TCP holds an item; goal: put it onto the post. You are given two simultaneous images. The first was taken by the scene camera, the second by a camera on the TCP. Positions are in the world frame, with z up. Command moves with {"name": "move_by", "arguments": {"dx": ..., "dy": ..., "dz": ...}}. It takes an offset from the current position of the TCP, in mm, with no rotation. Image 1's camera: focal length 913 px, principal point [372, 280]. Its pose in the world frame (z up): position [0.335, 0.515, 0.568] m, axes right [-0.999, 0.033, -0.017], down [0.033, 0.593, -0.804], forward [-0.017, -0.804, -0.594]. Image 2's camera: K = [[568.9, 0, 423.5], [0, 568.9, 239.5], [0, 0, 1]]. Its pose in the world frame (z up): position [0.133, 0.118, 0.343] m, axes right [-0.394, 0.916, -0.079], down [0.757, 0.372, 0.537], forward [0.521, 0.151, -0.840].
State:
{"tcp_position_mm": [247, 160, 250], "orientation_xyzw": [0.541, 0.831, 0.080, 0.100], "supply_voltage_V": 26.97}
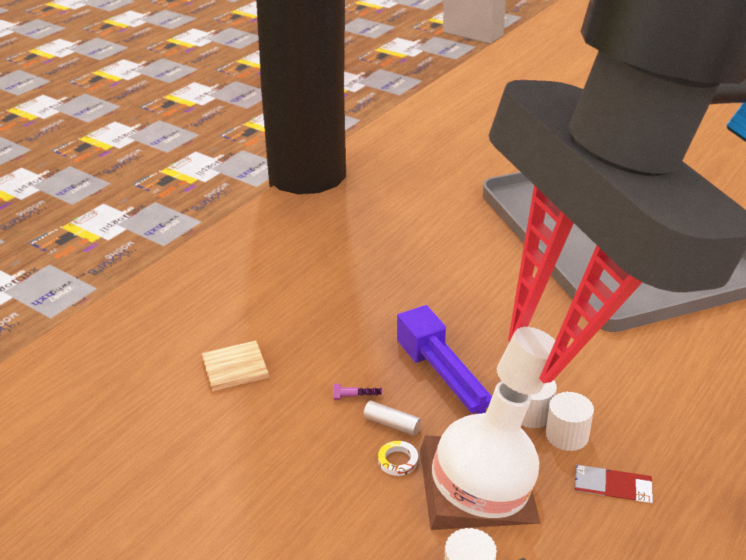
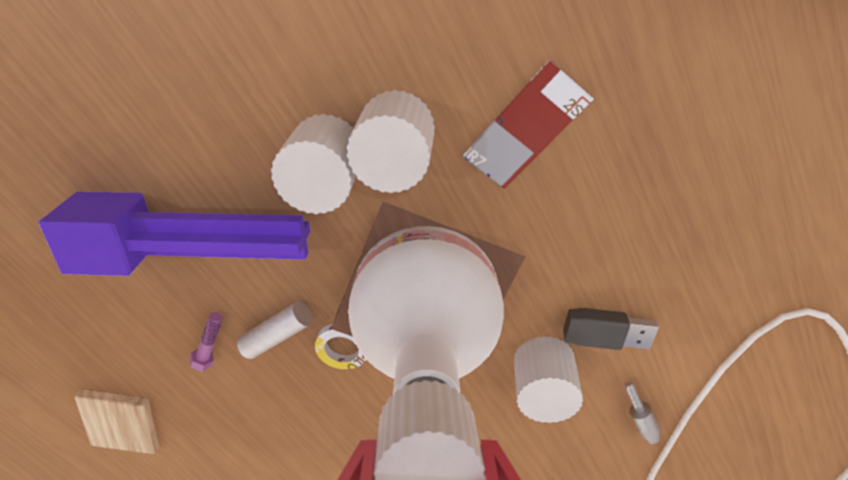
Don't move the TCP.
{"name": "move_by", "arguments": {"dx": 0, "dy": 0, "dz": 0}}
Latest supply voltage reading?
26.97 V
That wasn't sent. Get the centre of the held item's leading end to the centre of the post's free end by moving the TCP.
{"name": "move_by", "arguments": {"dx": 2, "dy": 0, "dz": -10}}
